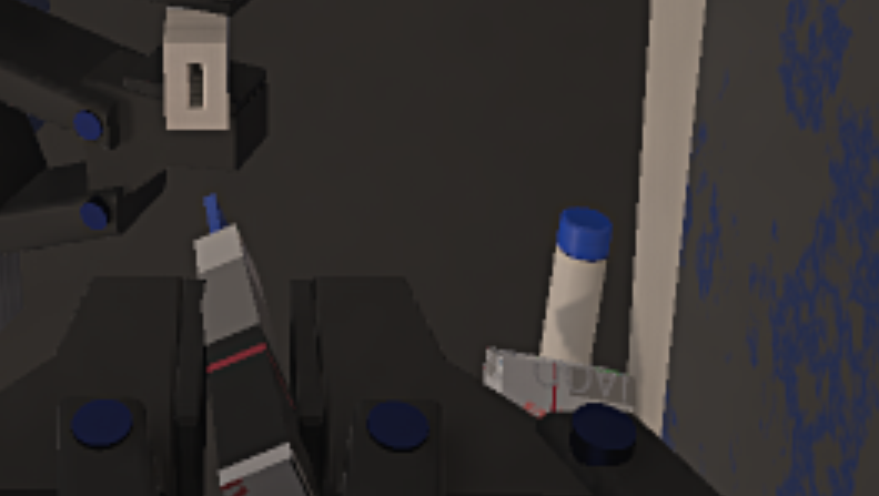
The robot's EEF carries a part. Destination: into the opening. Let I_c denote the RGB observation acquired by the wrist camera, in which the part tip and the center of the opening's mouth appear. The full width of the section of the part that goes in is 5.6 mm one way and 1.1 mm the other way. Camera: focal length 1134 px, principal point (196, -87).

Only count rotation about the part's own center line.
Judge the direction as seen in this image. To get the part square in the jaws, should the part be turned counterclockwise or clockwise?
clockwise

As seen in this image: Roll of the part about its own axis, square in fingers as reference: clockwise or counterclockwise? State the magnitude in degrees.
counterclockwise, 21 degrees

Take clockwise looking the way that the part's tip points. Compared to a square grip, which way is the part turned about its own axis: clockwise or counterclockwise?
counterclockwise
